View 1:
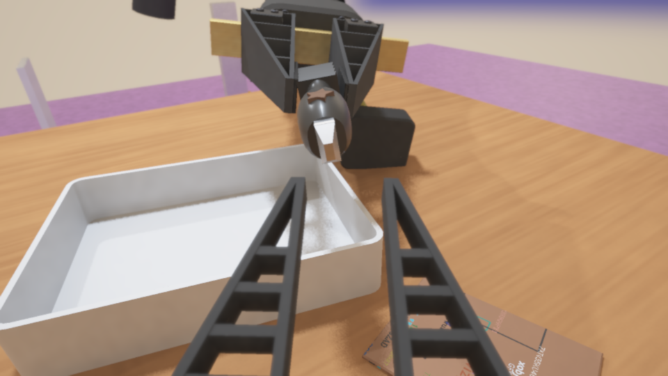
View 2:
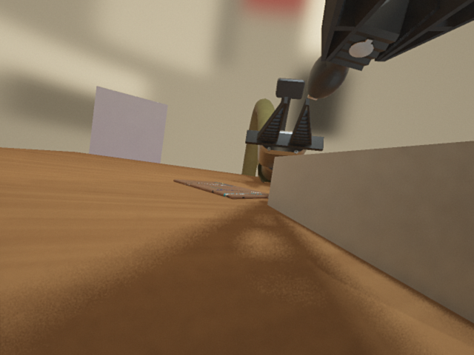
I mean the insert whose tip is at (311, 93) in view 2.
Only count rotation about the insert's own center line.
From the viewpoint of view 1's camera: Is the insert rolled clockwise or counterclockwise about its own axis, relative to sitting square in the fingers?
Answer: Counterclockwise
